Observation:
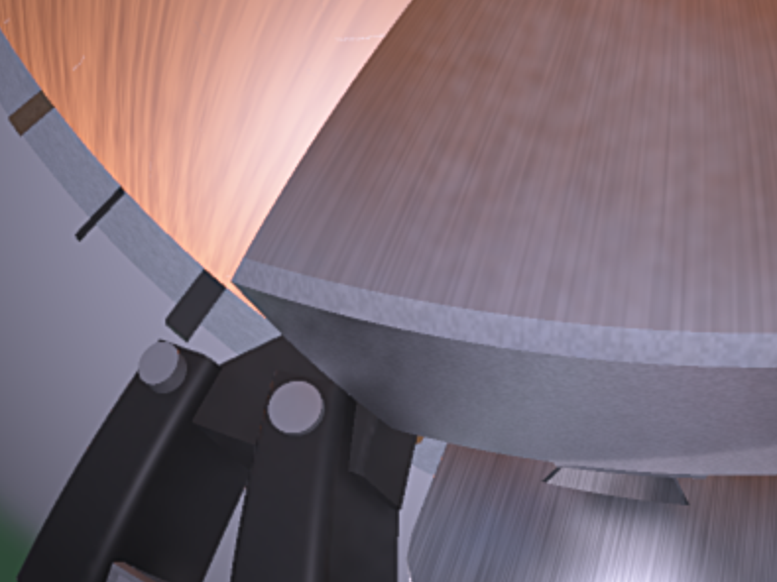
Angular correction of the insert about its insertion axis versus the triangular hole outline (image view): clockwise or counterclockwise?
clockwise
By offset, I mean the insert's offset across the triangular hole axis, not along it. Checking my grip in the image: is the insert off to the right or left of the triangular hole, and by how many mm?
Right, 2.3 mm
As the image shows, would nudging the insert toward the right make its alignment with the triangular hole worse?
Yes
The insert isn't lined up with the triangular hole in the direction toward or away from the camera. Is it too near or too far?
Too near
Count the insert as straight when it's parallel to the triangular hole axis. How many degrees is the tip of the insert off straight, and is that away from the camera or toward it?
7°, away from the camera
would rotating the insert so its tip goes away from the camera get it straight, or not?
no
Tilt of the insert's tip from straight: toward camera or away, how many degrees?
Away, 7°
